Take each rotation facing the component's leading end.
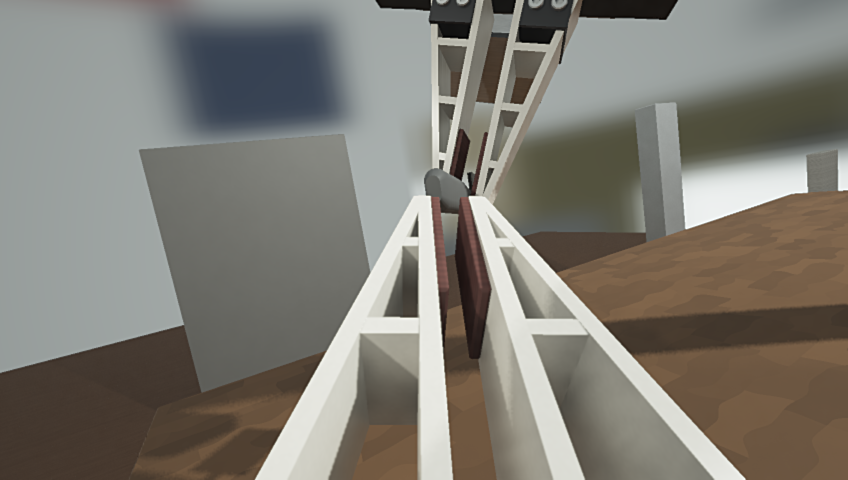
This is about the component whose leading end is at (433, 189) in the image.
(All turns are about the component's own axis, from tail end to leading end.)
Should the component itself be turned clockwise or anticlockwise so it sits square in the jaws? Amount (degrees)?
19.6° clockwise
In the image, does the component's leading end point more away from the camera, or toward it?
Toward
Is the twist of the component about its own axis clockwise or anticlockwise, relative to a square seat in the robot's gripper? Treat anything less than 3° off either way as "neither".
Anticlockwise
